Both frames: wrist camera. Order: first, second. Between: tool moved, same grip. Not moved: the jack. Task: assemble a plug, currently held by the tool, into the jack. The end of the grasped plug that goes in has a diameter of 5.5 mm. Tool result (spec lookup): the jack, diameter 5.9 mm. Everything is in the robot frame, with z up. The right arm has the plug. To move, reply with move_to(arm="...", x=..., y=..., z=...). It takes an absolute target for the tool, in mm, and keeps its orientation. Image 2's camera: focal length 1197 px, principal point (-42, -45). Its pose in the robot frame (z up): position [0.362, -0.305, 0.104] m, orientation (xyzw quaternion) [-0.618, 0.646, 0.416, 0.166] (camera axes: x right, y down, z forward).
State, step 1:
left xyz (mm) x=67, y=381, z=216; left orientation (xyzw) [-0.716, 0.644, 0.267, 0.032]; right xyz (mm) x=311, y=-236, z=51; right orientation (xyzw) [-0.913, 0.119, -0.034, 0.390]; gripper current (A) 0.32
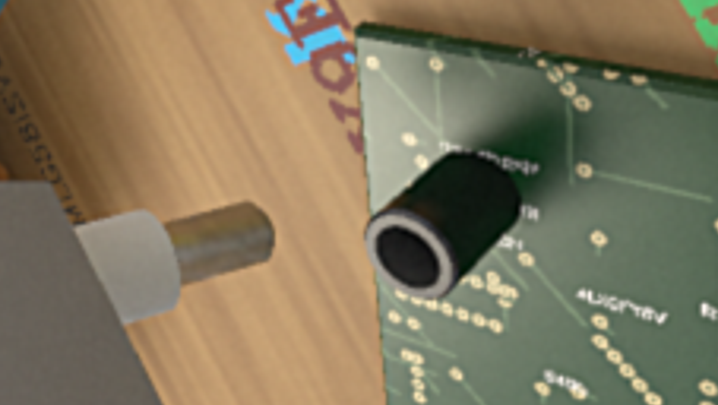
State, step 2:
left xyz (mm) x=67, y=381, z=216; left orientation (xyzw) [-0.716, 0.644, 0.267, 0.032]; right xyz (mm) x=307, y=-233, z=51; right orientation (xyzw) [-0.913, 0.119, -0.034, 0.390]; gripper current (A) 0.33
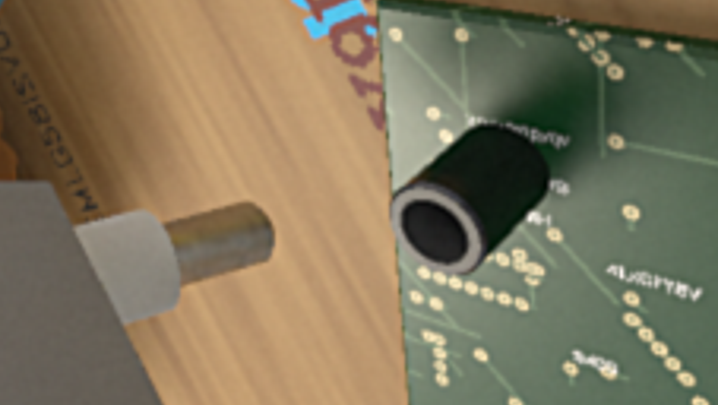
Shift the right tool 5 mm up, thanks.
move_to(arm="right", x=307, y=-233, z=56)
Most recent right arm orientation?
[-0.913, 0.119, -0.034, 0.390]
